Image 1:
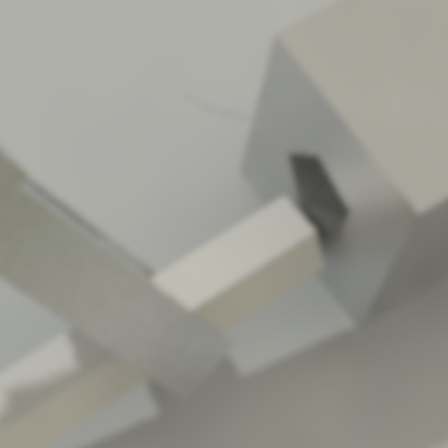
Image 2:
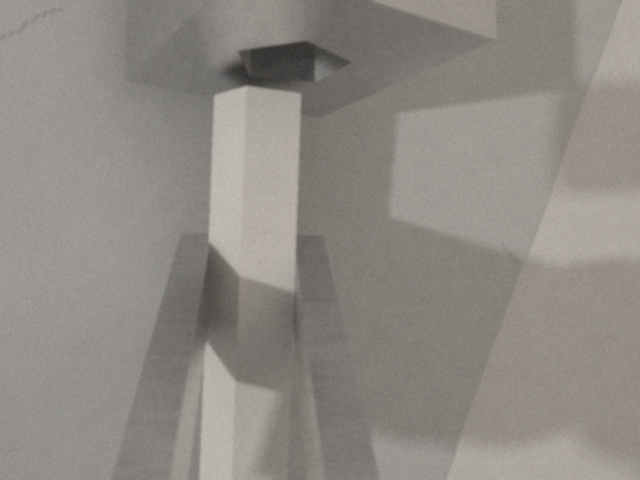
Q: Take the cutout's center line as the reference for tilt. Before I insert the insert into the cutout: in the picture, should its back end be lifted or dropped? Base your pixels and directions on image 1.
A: Lifted
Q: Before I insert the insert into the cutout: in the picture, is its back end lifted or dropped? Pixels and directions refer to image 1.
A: Dropped
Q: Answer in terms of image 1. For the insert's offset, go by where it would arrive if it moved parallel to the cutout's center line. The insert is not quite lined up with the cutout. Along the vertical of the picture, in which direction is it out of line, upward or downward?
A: Downward
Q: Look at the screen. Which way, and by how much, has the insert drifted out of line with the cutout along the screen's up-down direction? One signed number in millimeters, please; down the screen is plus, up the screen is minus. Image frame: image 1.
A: +4.8 mm
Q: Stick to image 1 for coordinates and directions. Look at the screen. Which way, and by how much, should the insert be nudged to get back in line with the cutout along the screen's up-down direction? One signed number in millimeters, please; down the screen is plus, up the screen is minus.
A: -4.8 mm
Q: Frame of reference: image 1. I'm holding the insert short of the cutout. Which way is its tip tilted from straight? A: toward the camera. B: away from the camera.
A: A
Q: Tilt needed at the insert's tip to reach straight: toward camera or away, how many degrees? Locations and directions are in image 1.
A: Away, 4°
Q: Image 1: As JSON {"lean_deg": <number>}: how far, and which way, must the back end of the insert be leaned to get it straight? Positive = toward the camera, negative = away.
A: {"lean_deg": 4}
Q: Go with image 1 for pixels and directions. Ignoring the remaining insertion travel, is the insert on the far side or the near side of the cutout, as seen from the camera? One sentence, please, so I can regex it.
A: It is on the far side.
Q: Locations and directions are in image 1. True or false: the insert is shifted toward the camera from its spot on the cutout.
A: False
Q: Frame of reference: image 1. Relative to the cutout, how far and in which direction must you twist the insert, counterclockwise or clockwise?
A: Twist it 27° clockwise.
